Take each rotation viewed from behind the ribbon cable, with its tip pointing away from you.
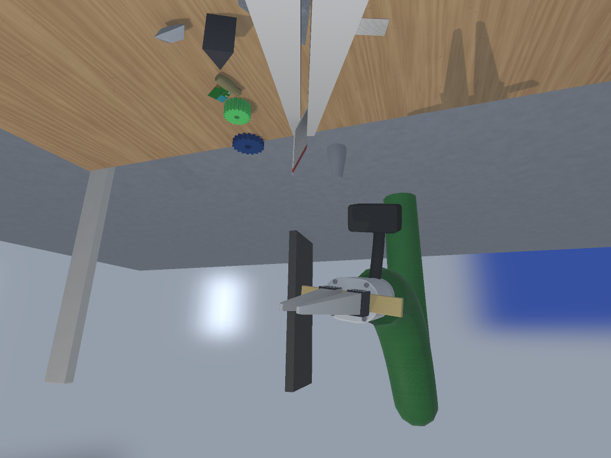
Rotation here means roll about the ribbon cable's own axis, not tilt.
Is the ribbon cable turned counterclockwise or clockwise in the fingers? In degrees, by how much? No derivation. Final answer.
26.1 degrees clockwise
